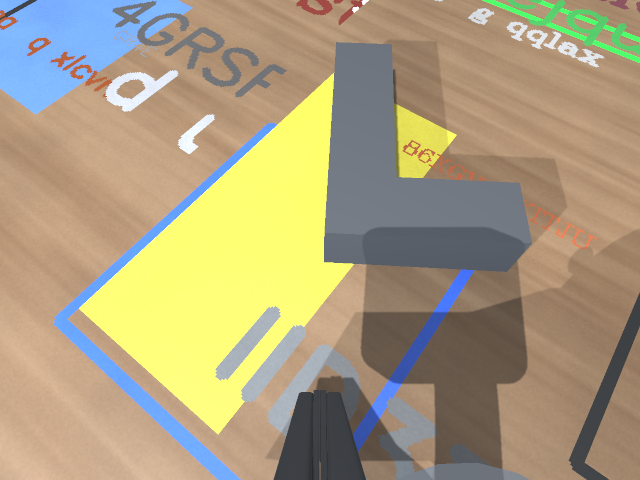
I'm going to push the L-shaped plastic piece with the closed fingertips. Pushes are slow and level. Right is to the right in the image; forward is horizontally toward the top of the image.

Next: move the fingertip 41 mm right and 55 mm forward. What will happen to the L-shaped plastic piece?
It slides, and turns counterclockwise by about 20° (seen from above).
